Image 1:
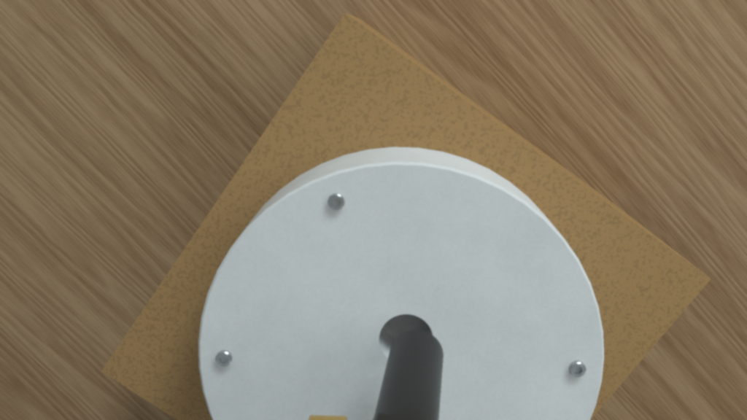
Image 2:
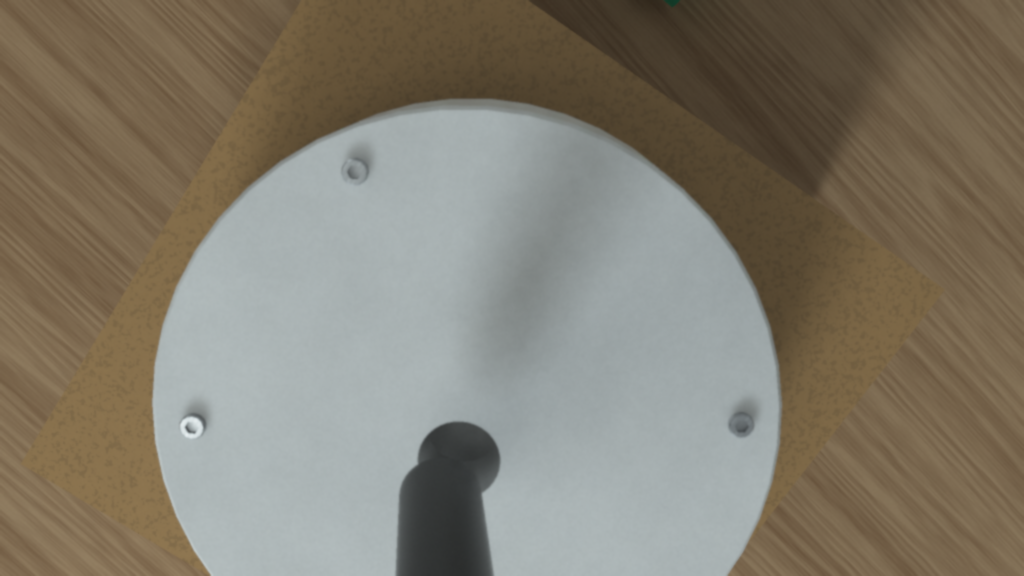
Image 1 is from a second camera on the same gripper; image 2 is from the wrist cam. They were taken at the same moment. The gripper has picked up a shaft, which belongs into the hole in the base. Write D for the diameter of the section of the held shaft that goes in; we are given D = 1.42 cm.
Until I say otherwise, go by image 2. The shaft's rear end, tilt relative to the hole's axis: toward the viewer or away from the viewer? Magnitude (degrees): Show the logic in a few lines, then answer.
If it were straight, the shaft would be seen about 24° from end-on
It's seen about 23° from end-on
Its rear end leans 24 - 23 = 1° toward the viewer, so its leading end points away from the viewer
Final answer: Toward, 1 degree

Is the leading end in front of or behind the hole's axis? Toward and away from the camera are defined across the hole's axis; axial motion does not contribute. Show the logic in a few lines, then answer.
Image 2: leading end at (440, 491), hole at (458, 460)
Image 1: leading end at (417, 351), hole at (406, 339)
Let g be the gap along the axis, d the offset away from image 2's camera, and s the offset to the right in image 2
s ≈ -2.4 mm
In image 2 it looks 5.8 mm out along the axis: 0.37 g + 0.93 d + 0.01 s = 5.8
In image 1 it looks 3.2 mm out along the axis: 0.38 g - 0.9 d - 0.23 s = 3.2
Solving: g = 11.2 mm, d = 1.8 mm
Final answer: Behind

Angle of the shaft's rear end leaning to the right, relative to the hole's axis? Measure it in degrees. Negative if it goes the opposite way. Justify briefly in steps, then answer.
Leading end at (440, 491)
20 mm back along its center line: (442, 542)
If it were straight, that would be at (430, 543)
The difference has a component of 11.6 px to the right
At about 6.43 px/mm, that's 11.6 / 6.43 = 1.8 mm
Its rear end leans asin(1.8 / 20) = 5° that way, so its leading end points to the left
Final answer: +5

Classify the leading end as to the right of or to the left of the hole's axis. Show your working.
Leading end at (440, 491), hole at (458, 460)
Gap along the axis ≈ 11.2 mm
Pushed straight in, it lands at (444, 467)
Its miss has a component of 13.0 px to the left
Scale that way ≈ 5.44 px/mm
Offset = 13.0 / 5.44 = 2.4 mm
Final answer: Left

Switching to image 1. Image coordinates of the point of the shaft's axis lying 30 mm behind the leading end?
(408, 404)

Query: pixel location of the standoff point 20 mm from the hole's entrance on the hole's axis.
(407, 369)

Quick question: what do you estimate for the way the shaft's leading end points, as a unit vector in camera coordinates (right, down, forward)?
[0.11, -0.23, 0.97]

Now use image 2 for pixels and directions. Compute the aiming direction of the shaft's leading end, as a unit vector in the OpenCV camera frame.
[-0.09, -0.20, 0.97]

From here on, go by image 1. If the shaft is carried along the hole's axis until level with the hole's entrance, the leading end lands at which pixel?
(415, 335)
